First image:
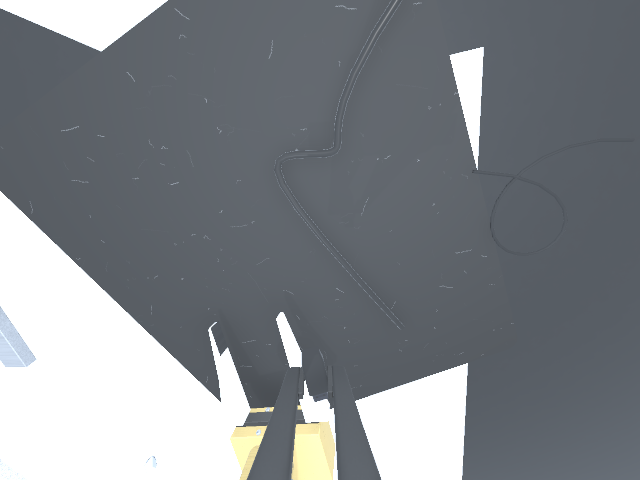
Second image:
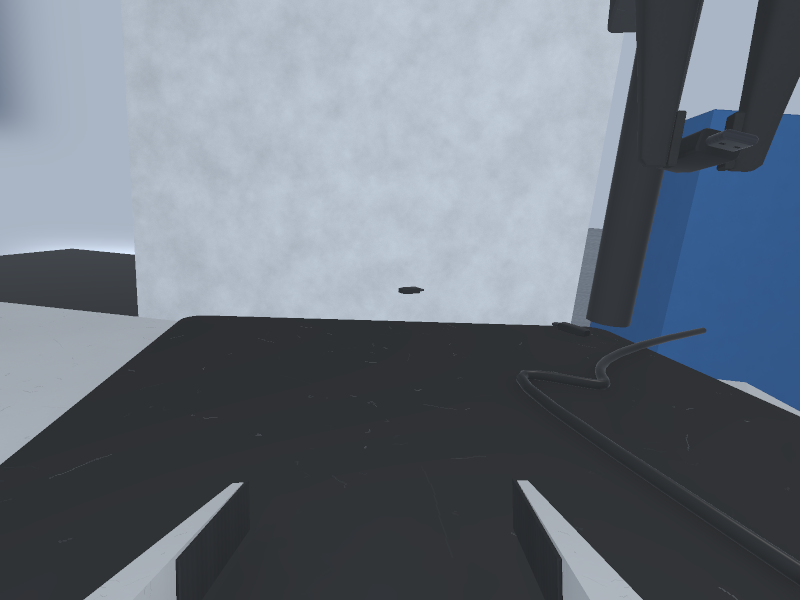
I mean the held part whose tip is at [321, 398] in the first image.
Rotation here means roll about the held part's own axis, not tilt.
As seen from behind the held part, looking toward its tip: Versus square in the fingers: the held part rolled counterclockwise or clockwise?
Counterclockwise

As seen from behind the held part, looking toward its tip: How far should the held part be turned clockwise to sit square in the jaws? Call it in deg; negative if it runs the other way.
10

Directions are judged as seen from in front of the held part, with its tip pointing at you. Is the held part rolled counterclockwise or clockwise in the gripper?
Clockwise
